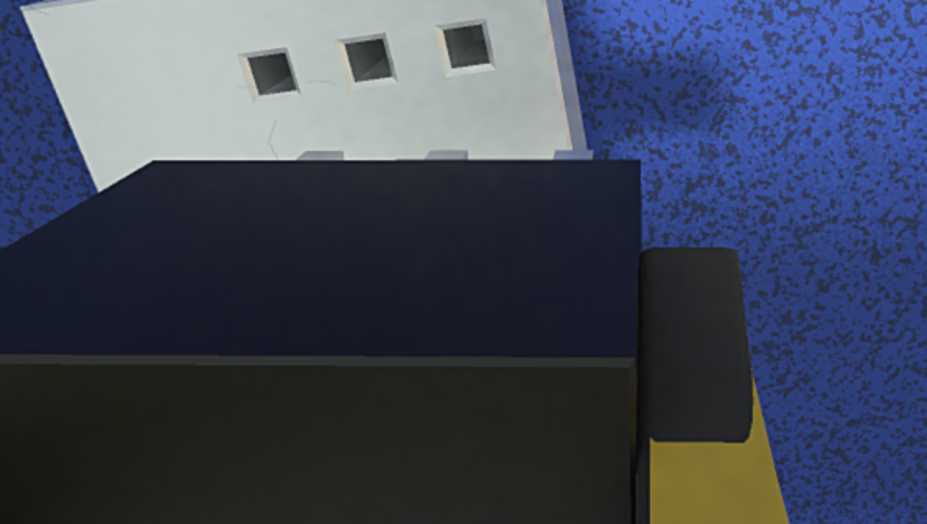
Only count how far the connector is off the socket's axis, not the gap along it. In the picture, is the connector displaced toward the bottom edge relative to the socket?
Yes
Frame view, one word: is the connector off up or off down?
down
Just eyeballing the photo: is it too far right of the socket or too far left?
It's too far right.
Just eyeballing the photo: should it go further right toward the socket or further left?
It should go further left.
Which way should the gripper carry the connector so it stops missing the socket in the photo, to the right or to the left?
It should carry it to the left.
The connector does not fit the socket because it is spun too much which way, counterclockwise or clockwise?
clockwise
